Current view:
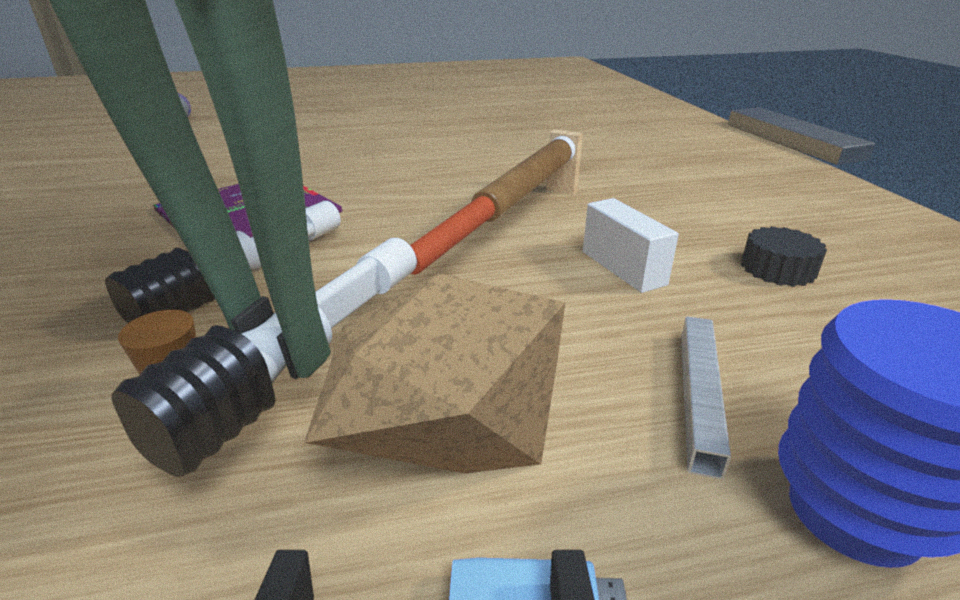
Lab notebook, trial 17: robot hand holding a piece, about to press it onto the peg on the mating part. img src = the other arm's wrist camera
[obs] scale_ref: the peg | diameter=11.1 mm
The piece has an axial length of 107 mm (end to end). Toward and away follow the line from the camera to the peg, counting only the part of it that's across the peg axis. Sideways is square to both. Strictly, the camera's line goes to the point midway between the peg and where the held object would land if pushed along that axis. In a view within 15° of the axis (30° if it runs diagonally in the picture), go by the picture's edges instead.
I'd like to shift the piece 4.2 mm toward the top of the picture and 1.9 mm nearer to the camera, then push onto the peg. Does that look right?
Not yet. That move goes the wrong way. Shift the piece 4.2 mm toward the bottom of the picture and 1.9 mm nearer to the camera. Then guide it straight on.

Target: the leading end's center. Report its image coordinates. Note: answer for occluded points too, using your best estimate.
(400, 256)

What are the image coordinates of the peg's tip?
(409, 262)

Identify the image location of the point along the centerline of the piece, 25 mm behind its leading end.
(359, 285)

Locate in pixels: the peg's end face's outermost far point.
(402, 267)

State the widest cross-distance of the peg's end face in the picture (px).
25 px

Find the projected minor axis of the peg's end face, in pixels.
18 px

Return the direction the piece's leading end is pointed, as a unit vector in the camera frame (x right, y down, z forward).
[0.47, -0.47, 0.75]

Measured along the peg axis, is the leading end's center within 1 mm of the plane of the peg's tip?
Yes

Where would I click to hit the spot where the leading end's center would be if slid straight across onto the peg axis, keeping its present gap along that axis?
(409, 262)

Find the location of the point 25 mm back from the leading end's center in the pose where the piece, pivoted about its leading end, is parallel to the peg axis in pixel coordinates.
(359, 285)

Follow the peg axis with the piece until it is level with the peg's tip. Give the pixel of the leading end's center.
(400, 255)
